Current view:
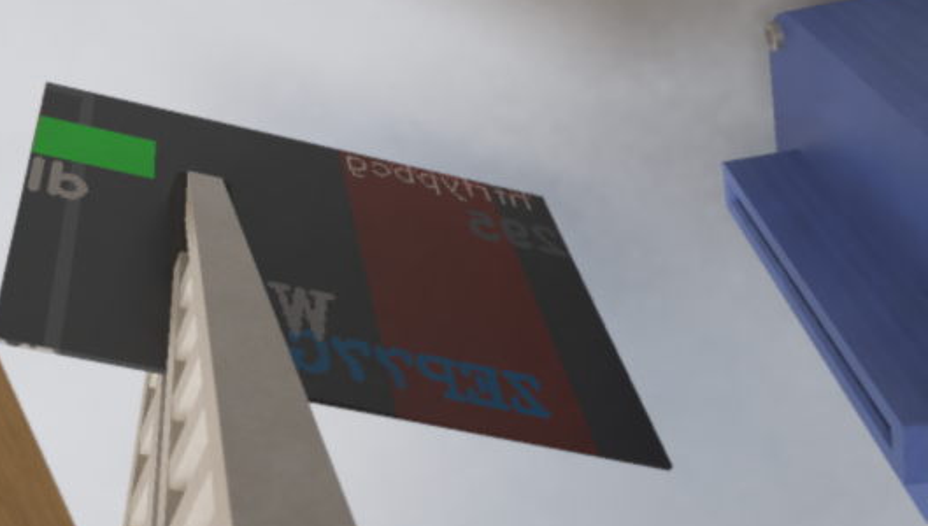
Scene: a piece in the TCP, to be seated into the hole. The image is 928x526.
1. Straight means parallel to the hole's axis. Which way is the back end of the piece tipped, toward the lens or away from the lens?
Toward the lens

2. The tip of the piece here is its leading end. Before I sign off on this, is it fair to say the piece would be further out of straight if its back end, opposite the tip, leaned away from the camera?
No

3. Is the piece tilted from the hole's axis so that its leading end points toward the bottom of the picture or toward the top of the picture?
down

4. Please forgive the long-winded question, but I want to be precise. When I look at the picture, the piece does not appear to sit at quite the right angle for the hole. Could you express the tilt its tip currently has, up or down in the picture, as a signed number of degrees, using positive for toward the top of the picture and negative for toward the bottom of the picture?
-18°

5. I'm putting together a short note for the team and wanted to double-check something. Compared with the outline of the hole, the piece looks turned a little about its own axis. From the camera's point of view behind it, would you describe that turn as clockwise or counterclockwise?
Clockwise

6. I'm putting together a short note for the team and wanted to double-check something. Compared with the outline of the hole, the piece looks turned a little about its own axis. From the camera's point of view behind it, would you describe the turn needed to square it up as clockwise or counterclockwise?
Counterclockwise

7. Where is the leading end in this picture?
(597, 313)

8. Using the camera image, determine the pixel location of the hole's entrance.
(795, 293)

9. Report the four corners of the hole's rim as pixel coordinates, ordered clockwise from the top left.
(730, 189), (888, 426), (888, 441), (731, 200)

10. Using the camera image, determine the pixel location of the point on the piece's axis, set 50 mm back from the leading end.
(276, 244)

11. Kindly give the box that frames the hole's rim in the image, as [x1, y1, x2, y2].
[730, 189, 888, 441]

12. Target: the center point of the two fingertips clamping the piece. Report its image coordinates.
(193, 206)

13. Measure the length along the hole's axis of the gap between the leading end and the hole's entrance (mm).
25.8 mm

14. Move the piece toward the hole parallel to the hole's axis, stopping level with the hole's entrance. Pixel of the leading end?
(791, 286)

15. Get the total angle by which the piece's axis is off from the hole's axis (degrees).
35 degrees
